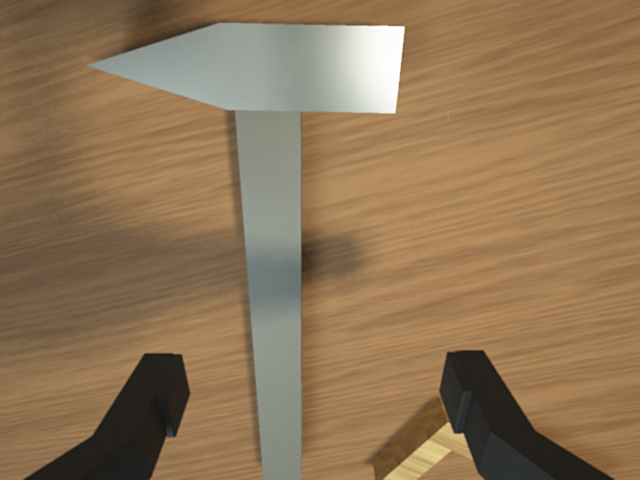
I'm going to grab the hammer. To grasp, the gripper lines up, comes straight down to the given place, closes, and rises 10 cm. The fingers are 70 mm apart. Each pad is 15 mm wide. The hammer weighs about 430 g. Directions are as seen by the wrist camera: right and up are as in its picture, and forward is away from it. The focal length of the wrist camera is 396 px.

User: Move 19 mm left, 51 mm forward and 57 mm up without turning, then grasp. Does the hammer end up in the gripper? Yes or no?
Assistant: Yes

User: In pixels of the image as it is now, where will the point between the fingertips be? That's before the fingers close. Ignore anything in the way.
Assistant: [270, 188]

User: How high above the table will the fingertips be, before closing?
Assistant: 8 mm

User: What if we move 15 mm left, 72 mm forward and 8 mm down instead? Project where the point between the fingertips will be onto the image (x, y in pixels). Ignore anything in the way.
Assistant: [284, 336]

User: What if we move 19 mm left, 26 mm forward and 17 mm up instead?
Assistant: [259, 297]

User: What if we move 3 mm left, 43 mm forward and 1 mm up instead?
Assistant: [307, 332]
